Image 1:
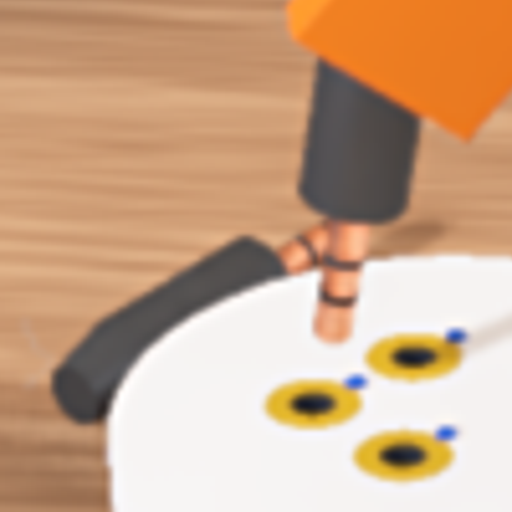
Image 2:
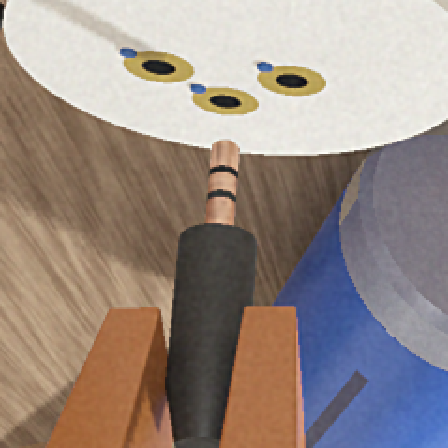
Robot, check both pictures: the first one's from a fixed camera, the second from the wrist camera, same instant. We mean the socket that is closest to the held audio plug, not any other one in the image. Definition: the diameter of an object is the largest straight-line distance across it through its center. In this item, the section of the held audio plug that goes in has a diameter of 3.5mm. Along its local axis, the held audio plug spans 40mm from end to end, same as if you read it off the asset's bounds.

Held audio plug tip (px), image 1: [331, 338]
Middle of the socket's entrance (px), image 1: [312, 404]
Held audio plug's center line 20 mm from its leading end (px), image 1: [362, 134]
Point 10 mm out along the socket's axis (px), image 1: [307, 300]
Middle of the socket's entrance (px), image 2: [225, 101]
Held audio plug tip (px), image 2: [225, 144]
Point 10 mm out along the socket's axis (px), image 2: [218, 173]
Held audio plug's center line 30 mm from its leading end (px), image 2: [208, 365]
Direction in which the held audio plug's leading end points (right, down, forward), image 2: [-0.02, -0.87, 0.50]
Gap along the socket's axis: 6.8 mm
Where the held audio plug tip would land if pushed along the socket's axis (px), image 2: [230, 95]
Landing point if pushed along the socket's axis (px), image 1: [334, 408]
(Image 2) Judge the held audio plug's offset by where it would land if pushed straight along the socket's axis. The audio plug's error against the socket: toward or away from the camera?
Toward
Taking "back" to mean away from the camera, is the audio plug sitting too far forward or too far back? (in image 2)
too far forward
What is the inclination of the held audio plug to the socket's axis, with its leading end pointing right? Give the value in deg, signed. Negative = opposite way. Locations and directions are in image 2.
-1
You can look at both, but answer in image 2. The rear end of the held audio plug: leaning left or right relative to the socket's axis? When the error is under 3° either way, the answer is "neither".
neither
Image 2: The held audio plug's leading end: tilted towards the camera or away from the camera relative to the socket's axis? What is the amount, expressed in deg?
Away, 10°
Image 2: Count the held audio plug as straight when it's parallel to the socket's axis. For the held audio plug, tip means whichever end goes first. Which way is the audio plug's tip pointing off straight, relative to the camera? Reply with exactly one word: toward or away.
away
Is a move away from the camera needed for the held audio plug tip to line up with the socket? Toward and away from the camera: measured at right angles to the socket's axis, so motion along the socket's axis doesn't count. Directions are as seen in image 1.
Yes
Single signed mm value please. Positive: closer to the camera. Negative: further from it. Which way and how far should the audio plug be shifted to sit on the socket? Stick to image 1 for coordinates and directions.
-0.8
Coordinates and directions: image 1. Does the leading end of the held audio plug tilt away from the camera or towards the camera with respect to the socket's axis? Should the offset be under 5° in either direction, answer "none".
none
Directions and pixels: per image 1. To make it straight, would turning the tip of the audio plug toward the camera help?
Yes
